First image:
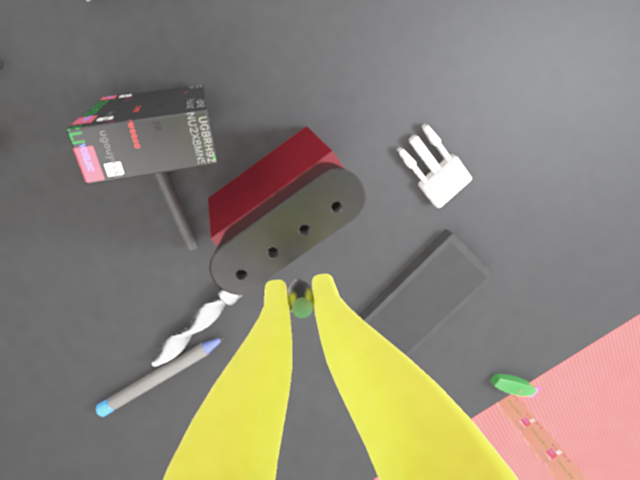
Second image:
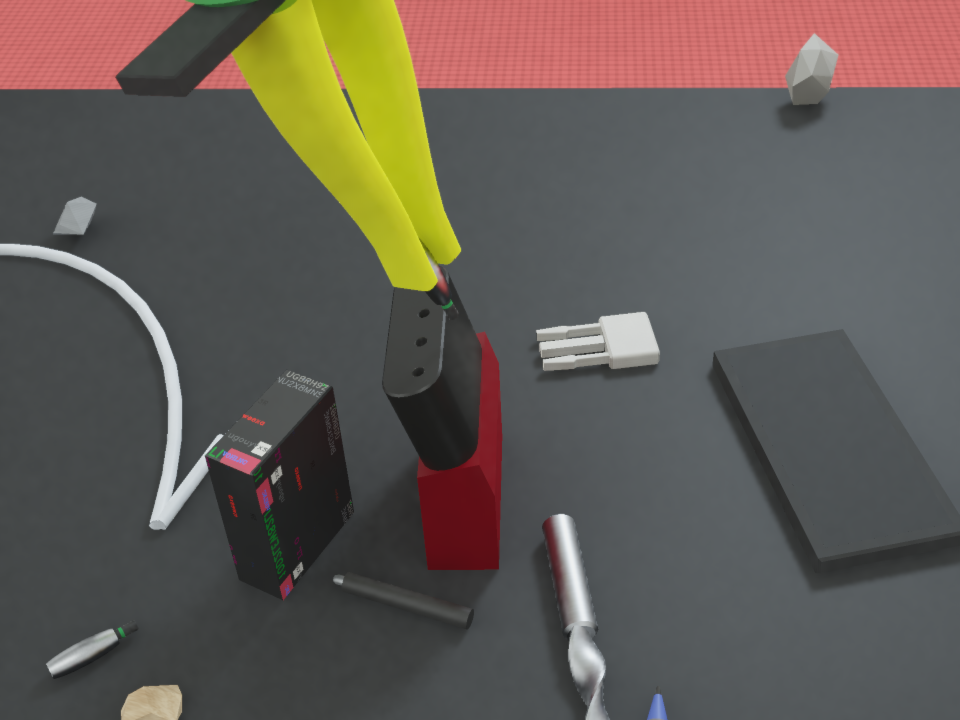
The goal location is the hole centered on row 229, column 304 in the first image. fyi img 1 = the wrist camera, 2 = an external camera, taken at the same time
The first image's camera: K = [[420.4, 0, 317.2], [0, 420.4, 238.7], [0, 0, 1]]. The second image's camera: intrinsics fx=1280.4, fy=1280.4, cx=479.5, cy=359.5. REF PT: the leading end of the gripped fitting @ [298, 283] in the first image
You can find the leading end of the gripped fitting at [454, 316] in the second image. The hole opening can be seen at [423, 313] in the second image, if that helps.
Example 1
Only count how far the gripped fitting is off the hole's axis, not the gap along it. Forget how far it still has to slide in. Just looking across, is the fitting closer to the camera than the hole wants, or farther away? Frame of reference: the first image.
farther away
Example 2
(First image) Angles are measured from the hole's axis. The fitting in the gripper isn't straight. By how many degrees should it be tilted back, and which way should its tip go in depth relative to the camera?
7°, tip toward the camera
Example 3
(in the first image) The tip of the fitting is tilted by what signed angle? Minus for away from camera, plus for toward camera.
-7°
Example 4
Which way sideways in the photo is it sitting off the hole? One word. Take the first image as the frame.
left
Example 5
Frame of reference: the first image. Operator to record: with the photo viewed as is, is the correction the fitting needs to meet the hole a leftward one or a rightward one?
Rightward
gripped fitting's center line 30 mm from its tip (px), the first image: [301, 305]
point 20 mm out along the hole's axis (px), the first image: [308, 243]
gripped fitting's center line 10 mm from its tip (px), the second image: [440, 293]
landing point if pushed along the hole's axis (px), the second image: [460, 329]
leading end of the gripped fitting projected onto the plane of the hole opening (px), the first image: [297, 278]
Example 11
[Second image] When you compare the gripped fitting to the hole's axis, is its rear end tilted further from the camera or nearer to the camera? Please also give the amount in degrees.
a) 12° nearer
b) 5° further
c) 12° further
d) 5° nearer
b
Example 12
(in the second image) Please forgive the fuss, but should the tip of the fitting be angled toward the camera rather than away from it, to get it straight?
No
